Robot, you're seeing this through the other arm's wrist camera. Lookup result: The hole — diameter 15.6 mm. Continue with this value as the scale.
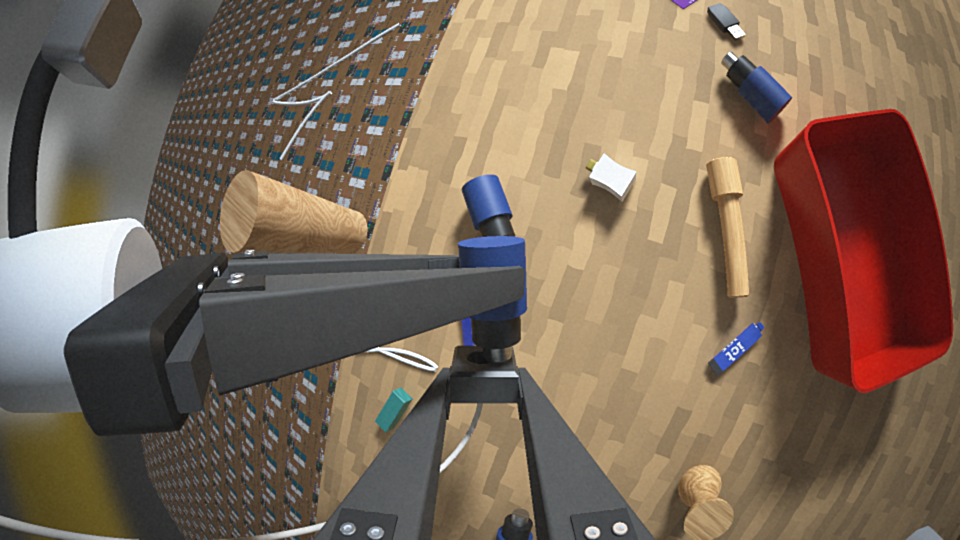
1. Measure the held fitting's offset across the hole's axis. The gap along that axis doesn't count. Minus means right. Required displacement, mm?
8 mm
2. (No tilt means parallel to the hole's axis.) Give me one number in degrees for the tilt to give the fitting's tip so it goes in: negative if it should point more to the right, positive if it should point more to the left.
+3°
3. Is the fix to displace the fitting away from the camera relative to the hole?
Yes
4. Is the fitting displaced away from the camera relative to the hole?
No
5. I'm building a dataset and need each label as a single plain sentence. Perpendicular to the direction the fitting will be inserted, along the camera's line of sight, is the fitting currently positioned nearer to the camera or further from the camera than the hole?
It is positioned nearer to the camera.
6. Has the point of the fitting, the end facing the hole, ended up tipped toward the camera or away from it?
Away from it
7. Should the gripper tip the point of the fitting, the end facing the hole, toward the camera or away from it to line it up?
Toward the camera
